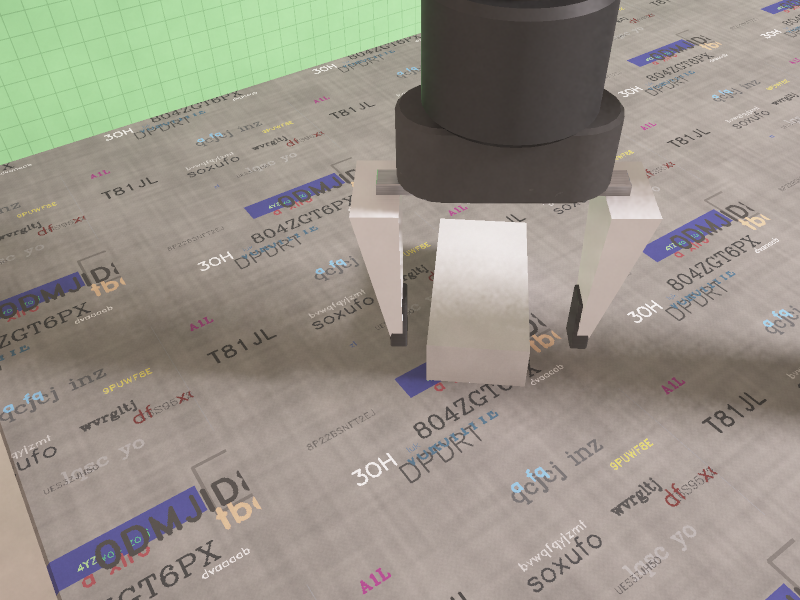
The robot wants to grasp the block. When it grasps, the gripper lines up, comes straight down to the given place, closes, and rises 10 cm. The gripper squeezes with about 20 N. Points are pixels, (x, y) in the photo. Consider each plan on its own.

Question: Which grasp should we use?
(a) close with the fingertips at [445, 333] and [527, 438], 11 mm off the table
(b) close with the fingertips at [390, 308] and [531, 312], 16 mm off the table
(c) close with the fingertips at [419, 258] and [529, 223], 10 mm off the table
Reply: (b)
